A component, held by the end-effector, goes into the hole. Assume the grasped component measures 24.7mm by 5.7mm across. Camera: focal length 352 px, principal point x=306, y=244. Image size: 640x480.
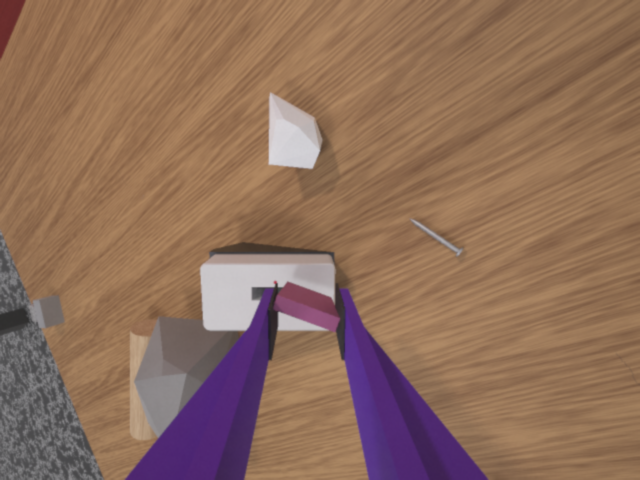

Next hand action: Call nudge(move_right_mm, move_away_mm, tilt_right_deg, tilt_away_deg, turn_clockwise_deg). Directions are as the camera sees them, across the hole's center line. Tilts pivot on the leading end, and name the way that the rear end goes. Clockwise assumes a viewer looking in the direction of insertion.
nudge(-17.2, 5.2, 2, 11, -20)
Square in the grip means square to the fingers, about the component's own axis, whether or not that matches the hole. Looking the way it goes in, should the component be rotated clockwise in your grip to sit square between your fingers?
No
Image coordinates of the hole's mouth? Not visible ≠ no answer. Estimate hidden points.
x=275, y=293
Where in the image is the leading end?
x=307, y=294
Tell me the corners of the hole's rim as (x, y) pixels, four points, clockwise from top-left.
x=251, y=287, x=299, y=287, x=299, y=300, x=251, y=300
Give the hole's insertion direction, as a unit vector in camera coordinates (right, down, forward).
[0.00, -0.18, 0.98]
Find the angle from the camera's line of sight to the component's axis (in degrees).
7°
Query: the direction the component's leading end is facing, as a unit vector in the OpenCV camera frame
[0.01, 0.01, 1.00]
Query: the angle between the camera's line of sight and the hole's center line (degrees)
19°
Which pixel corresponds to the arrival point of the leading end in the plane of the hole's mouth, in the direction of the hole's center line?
x=307, y=288
